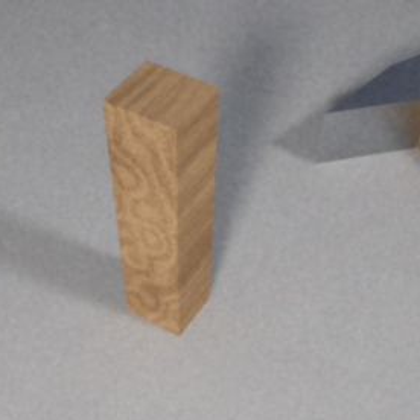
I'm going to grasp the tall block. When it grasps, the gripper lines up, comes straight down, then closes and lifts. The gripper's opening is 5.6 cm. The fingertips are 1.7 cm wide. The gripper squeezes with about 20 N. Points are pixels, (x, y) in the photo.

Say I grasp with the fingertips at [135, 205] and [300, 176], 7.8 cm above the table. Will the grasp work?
No
